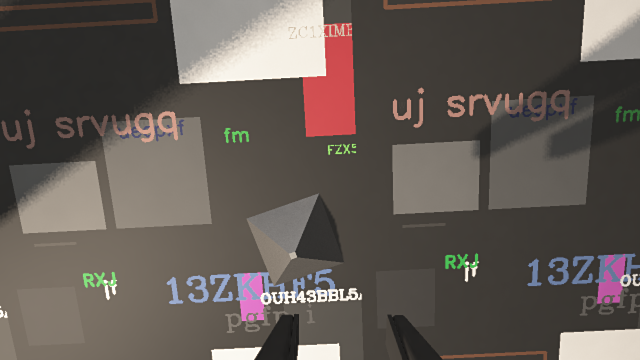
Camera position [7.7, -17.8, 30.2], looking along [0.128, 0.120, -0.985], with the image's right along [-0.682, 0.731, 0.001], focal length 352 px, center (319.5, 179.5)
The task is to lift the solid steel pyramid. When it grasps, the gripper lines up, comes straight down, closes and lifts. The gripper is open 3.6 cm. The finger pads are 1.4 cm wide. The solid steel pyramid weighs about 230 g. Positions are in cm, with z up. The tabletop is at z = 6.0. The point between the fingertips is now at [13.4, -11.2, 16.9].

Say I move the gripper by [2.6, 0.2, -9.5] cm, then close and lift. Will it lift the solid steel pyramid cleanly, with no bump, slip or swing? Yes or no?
No

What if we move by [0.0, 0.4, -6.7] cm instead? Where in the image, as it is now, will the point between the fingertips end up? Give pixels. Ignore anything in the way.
[339, 266]

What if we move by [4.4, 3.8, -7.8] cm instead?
[329, 339]
